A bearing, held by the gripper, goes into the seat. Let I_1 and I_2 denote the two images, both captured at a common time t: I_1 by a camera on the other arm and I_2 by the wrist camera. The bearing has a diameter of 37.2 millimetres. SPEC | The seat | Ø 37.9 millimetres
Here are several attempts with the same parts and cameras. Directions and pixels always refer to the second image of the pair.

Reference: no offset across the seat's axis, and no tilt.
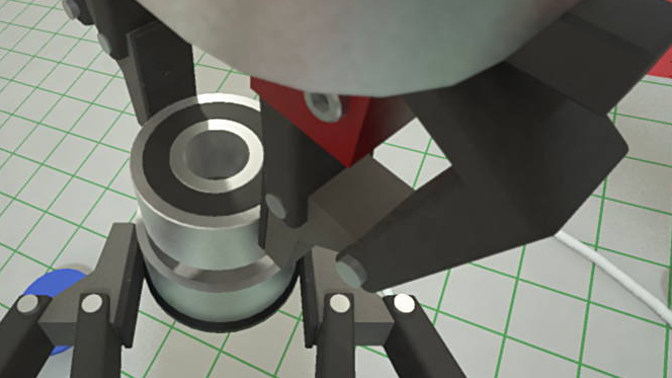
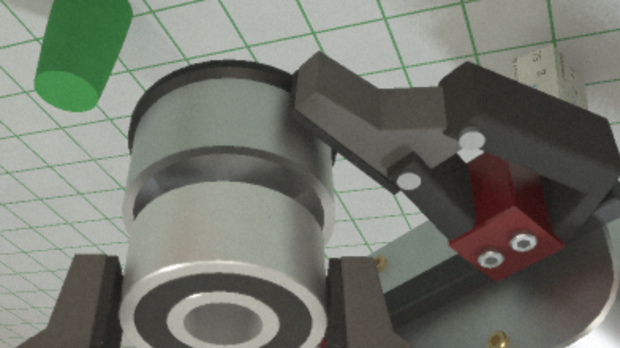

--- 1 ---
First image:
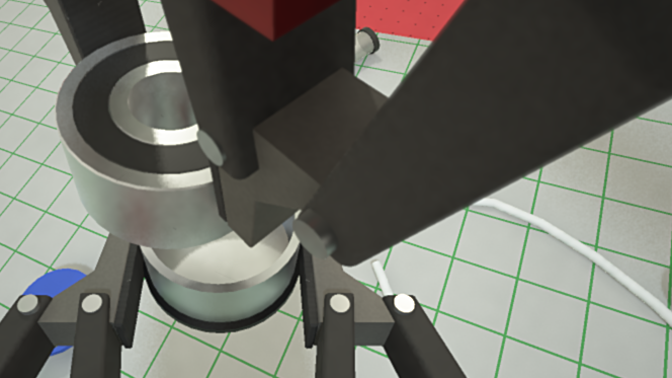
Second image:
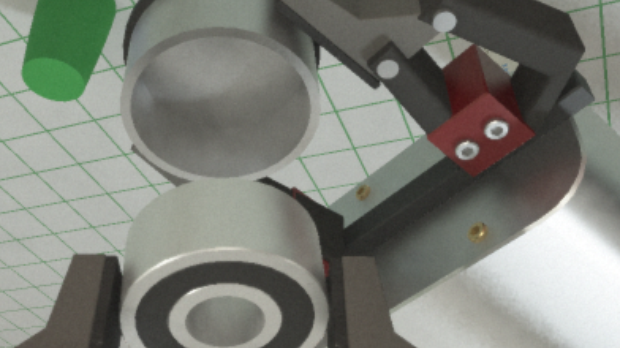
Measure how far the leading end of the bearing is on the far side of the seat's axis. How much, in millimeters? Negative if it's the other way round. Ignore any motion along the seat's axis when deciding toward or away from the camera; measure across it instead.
+10.6
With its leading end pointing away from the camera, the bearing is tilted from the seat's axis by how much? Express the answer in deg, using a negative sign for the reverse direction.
+3

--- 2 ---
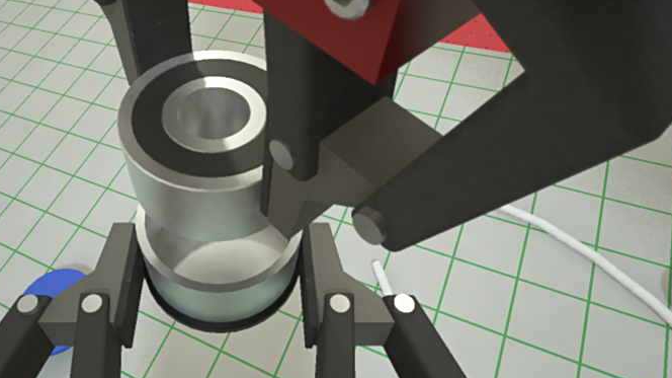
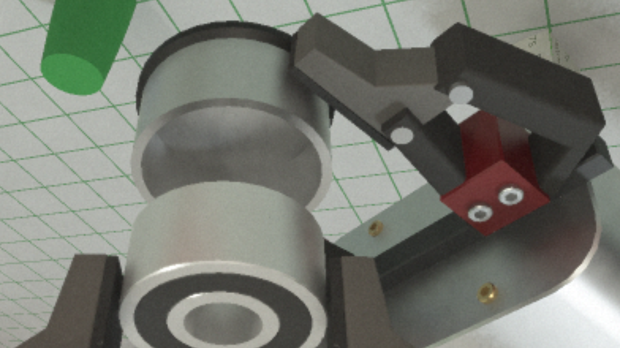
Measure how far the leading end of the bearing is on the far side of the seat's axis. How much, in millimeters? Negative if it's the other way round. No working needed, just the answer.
+0.1
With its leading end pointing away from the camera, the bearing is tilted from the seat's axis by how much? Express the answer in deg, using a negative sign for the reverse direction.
0

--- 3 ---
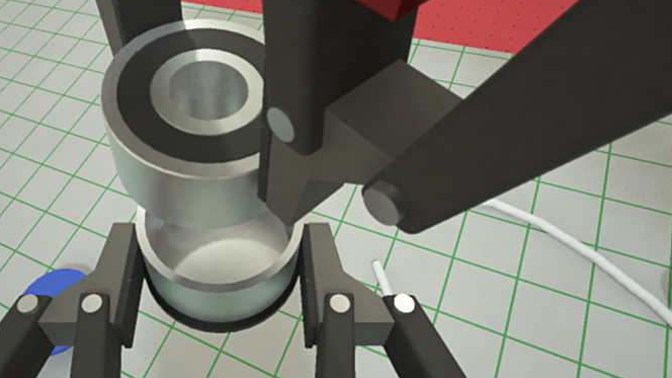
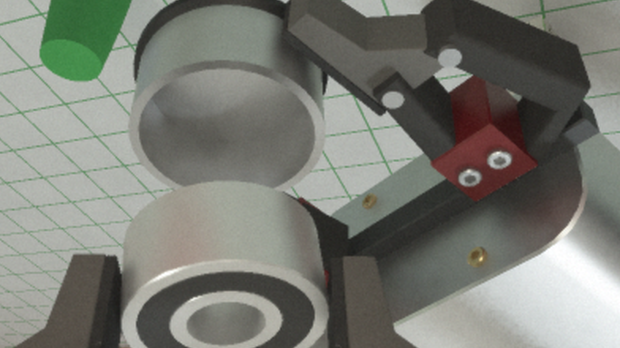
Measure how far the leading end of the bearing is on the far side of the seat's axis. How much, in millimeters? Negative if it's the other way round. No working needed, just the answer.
+2.3
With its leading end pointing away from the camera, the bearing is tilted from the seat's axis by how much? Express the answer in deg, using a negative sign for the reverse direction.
+1

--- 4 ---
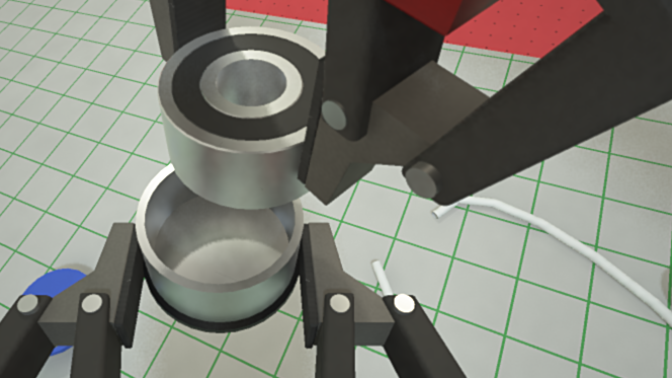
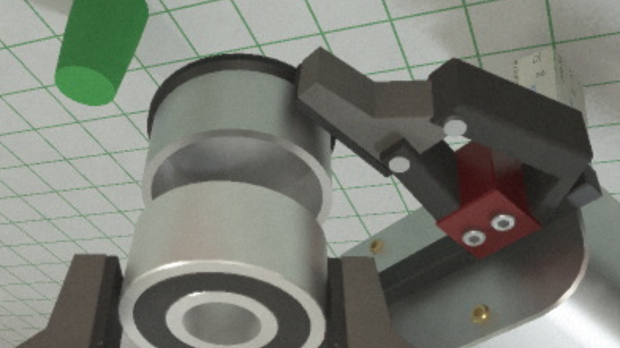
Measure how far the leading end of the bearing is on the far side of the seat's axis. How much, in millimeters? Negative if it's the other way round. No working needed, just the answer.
-9.6
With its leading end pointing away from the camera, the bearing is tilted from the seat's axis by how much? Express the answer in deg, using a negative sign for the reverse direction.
0
